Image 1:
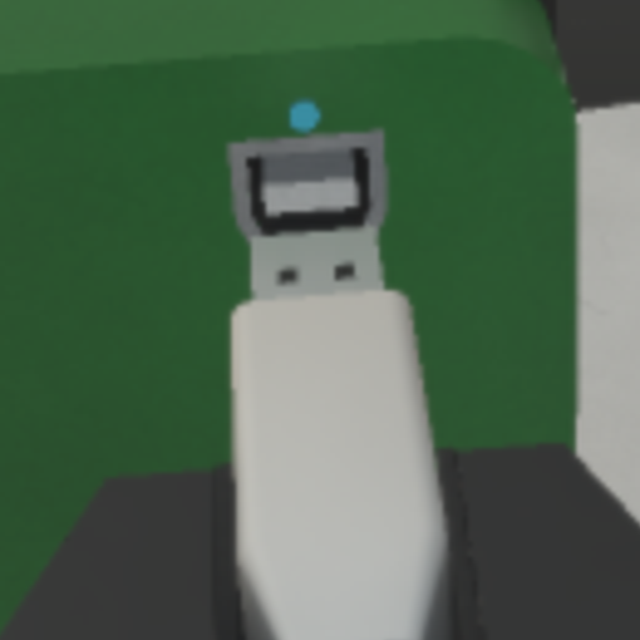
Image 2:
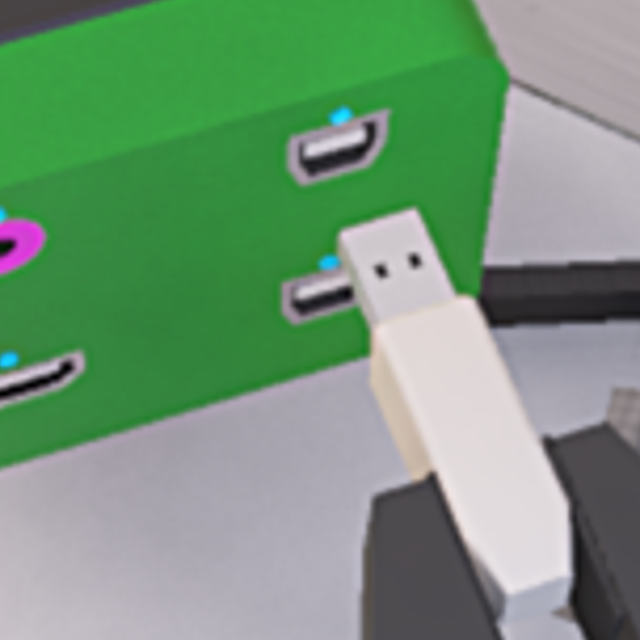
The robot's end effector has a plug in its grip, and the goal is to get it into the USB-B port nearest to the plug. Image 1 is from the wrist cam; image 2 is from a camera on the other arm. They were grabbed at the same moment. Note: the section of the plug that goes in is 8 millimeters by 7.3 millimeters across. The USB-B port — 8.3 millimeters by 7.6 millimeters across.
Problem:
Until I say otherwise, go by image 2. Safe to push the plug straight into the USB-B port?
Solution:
Yes. It's lined up and straight, so slide it straight in.
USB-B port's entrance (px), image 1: (310, 201)
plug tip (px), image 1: (316, 280)
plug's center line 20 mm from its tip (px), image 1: (332, 452)
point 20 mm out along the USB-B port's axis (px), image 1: (321, 353)
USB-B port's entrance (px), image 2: (337, 149)
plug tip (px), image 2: (375, 237)
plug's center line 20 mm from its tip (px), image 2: (449, 404)
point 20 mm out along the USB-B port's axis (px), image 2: (407, 312)
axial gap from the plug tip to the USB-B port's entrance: 11.0 mm
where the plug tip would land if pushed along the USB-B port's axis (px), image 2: (337, 149)
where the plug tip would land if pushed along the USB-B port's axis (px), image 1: (310, 201)
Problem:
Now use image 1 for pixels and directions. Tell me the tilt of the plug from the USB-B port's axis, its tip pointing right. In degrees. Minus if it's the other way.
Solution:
-1
